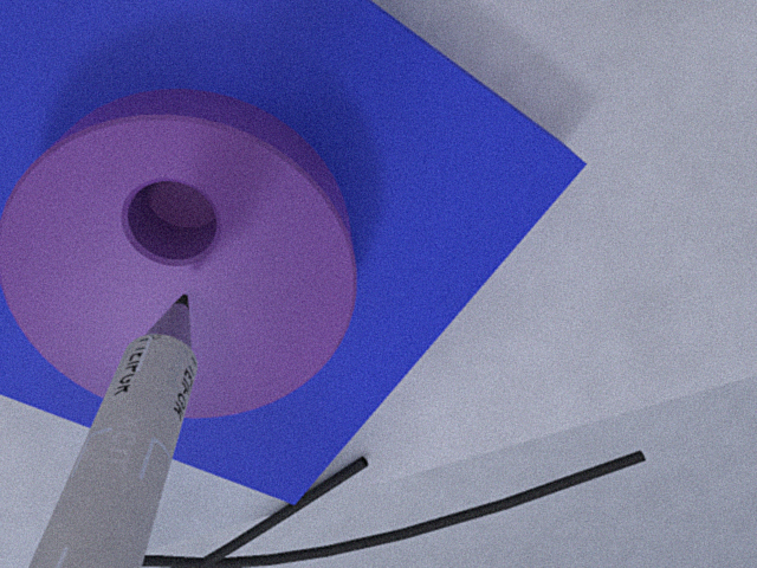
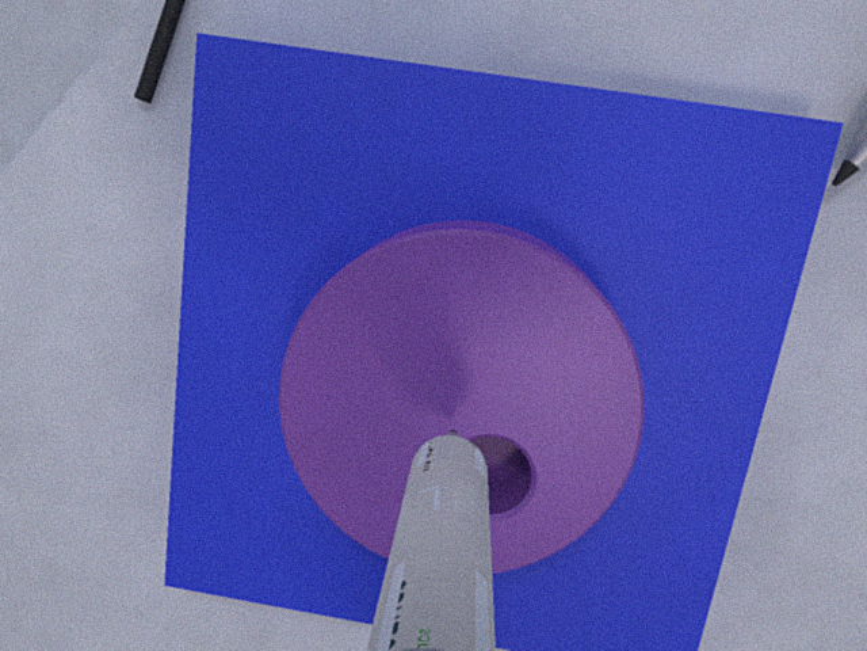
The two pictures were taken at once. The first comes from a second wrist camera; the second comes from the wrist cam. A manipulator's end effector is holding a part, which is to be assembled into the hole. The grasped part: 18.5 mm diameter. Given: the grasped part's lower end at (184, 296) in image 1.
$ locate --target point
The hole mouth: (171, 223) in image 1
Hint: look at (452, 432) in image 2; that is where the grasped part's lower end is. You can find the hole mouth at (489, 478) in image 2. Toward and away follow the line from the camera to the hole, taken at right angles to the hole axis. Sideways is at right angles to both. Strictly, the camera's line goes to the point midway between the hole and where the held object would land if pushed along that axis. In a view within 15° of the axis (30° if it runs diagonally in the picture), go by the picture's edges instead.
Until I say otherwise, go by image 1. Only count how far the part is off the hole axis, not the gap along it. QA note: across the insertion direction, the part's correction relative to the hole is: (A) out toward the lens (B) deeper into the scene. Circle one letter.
A
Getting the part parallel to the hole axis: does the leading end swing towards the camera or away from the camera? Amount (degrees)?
3° away
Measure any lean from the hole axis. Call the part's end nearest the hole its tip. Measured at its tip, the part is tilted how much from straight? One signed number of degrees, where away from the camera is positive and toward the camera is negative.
-3°
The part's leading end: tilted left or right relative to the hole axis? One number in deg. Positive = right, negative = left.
1
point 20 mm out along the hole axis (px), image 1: (158, 256)
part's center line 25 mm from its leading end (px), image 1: (165, 349)
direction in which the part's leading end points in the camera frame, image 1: [-0.04, -0.55, 0.83]
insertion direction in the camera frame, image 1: [-0.09, -0.51, 0.85]
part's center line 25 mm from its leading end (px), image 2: (449, 464)
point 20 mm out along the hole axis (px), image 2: (489, 510)
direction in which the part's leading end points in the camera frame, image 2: [0.07, -0.18, 0.98]
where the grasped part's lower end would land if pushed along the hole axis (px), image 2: (454, 423)
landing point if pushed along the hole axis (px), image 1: (189, 283)
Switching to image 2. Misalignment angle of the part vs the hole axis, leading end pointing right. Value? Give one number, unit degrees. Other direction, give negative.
-1
